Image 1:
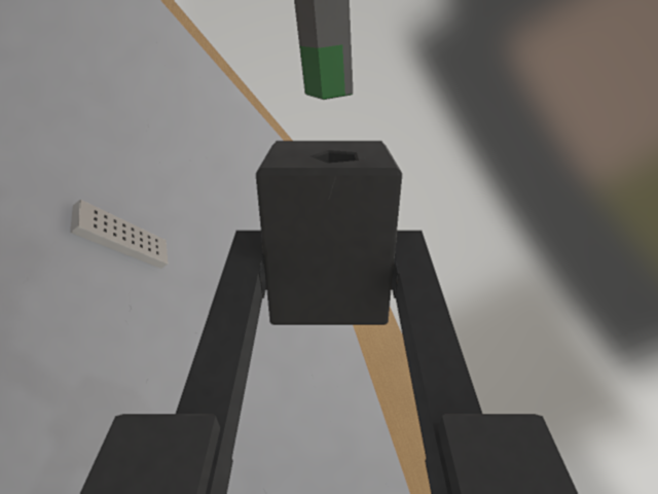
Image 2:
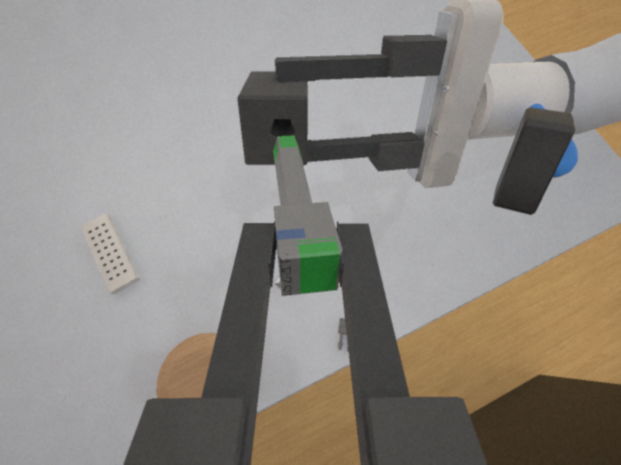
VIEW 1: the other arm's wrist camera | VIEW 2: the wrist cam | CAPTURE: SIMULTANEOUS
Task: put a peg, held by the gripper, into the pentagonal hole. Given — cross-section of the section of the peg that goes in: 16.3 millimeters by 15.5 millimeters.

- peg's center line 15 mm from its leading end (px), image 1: (327, 40)

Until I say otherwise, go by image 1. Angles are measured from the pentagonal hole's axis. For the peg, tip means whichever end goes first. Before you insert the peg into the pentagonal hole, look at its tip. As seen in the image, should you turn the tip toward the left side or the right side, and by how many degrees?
The left side, 5 degrees
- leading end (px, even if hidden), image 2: (286, 146)
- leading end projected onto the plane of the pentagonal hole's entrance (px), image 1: (331, 158)
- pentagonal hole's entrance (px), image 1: (336, 156)
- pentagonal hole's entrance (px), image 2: (282, 130)
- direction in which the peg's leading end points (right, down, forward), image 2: [-0.14, -0.67, 0.73]

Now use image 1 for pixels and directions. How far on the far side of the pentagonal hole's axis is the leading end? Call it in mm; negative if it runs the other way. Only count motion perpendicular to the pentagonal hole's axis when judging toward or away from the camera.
-3.2

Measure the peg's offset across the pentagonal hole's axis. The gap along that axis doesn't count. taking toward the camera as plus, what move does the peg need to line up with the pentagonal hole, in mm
-3.2 mm
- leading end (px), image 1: (331, 93)

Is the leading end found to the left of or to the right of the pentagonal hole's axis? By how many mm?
1.8 mm left
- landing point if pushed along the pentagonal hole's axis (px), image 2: (287, 132)

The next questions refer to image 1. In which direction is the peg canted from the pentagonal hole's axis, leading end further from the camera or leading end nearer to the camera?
further

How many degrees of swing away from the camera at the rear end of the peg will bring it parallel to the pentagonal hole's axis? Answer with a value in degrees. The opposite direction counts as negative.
8
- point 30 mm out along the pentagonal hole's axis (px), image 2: (280, 149)
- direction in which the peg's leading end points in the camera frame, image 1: [0.08, 0.81, 0.59]
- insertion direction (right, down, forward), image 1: [0.00, 0.88, 0.47]
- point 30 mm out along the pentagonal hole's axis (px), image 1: (336, 62)
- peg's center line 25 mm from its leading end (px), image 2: (290, 167)
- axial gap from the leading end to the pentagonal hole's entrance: 21.2 mm
